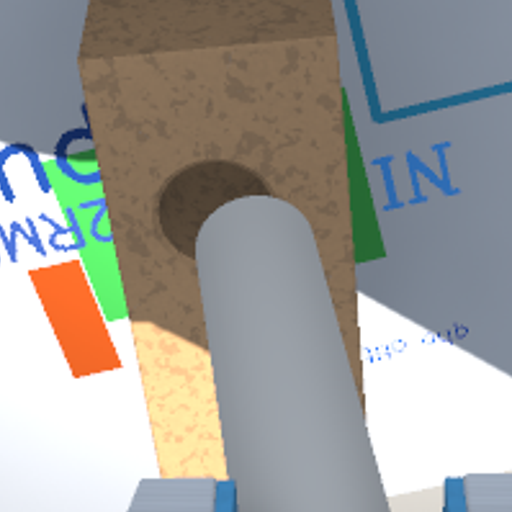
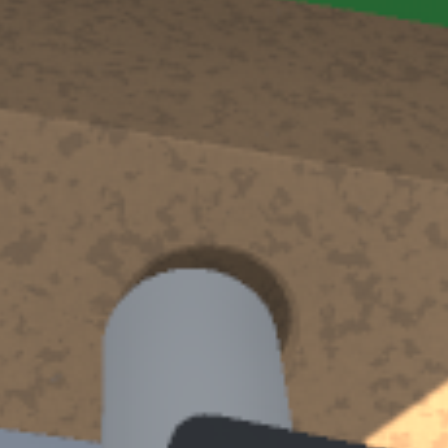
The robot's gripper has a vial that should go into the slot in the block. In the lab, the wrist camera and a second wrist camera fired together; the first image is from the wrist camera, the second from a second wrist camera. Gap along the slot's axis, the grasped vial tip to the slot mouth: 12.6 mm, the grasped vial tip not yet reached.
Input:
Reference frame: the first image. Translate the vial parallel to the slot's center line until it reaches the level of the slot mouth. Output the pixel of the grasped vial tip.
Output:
(252, 195)
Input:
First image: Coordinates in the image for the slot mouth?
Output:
(216, 217)
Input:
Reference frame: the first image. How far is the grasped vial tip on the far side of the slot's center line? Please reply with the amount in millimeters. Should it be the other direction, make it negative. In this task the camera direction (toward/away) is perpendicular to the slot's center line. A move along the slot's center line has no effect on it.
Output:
-3.2
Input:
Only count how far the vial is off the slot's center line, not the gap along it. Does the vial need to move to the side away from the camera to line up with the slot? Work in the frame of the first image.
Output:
Yes
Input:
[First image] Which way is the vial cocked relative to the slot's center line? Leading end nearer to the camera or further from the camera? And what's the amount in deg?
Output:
0°
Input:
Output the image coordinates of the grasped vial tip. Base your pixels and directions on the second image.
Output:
(189, 344)
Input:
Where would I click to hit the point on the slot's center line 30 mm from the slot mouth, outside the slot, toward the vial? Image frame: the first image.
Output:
(215, 346)
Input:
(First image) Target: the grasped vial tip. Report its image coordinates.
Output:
(254, 244)
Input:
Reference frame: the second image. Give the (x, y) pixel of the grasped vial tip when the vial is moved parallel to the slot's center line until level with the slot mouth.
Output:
(188, 274)
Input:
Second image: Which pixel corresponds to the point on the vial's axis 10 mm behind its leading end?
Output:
(194, 397)
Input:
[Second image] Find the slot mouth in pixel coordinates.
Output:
(206, 327)
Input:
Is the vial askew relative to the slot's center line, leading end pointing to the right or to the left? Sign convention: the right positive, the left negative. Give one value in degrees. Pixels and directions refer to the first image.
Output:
-5
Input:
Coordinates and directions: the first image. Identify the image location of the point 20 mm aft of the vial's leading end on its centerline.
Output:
(273, 334)
